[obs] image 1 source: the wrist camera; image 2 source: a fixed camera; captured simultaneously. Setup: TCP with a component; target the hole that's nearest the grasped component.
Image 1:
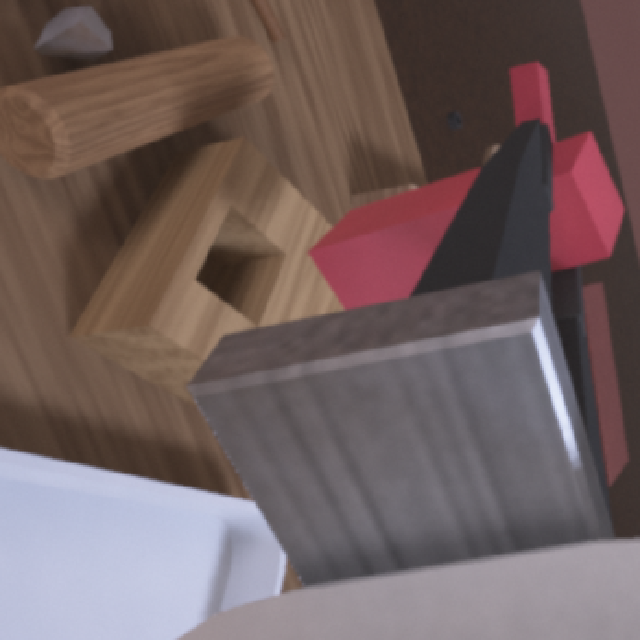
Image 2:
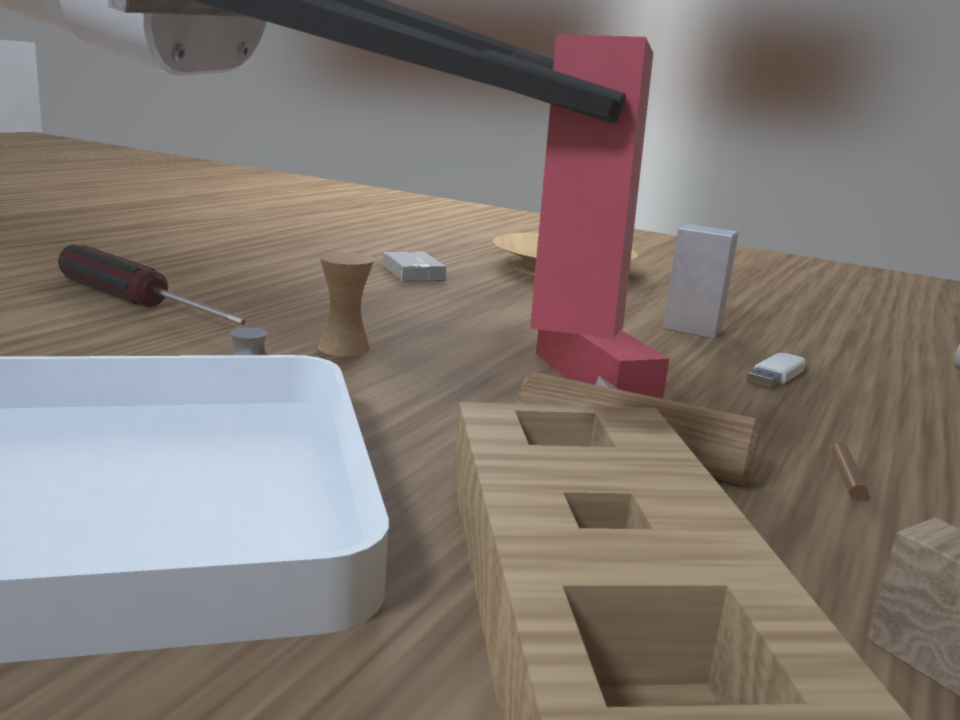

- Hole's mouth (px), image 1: [244, 266]
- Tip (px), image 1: [351, 263]
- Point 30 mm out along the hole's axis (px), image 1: [330, 251]
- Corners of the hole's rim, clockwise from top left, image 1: [230, 204], [286, 254], [257, 326], [194, 279]
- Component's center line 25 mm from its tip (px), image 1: [423, 242]
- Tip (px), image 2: [578, 328]
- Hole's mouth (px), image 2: [563, 428]
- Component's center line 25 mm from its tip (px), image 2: [587, 239]
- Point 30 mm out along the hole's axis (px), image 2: [575, 332]
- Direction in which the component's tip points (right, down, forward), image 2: [-0.08, 0.98, 0.19]
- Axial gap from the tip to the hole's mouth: 33.1 mm
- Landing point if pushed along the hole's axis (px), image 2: [564, 435]
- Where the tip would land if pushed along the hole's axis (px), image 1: [256, 278]
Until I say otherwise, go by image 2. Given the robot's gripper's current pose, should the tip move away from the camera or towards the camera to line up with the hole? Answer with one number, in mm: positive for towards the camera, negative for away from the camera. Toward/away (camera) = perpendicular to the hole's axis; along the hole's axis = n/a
-5.7
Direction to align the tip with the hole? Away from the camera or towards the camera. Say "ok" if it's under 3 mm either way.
Away
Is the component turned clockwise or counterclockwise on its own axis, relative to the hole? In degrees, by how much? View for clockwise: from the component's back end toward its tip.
23.4° clockwise
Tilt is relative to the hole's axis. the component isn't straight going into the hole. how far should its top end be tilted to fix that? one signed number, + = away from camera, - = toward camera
-7.7°
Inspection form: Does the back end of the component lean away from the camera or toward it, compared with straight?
The back end leans 7.7° away from the camera.
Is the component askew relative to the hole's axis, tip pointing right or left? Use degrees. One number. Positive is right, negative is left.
1.2
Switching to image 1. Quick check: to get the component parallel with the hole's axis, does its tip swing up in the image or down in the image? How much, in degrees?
5.6° up
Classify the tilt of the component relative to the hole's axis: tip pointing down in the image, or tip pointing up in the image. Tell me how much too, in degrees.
5.6° down
